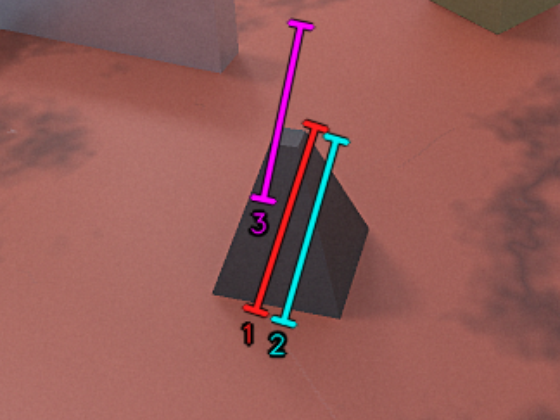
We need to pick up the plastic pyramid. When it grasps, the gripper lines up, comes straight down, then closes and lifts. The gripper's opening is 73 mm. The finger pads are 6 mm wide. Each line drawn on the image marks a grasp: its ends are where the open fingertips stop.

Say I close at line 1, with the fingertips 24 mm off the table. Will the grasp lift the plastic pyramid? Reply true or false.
true
